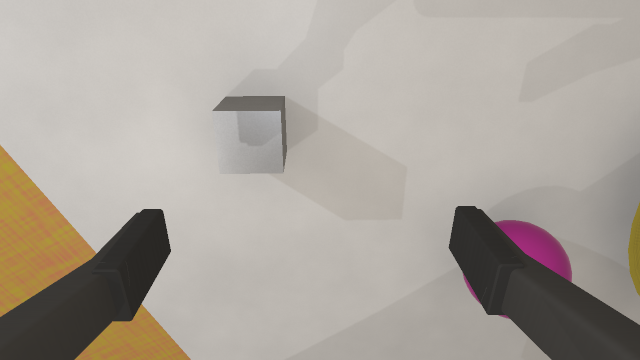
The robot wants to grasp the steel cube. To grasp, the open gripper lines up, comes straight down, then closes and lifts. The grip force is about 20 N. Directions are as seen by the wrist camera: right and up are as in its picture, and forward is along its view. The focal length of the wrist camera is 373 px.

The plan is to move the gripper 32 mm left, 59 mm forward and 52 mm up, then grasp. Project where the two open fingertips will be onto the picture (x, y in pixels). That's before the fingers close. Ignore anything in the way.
(151, 115) and (351, 114)

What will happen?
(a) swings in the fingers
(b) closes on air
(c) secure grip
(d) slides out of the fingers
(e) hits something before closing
c

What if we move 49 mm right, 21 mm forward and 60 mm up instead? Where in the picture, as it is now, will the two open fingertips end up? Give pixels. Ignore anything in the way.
(304, 79) and (548, 79)

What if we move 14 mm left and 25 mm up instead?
(130, 162) and (415, 160)
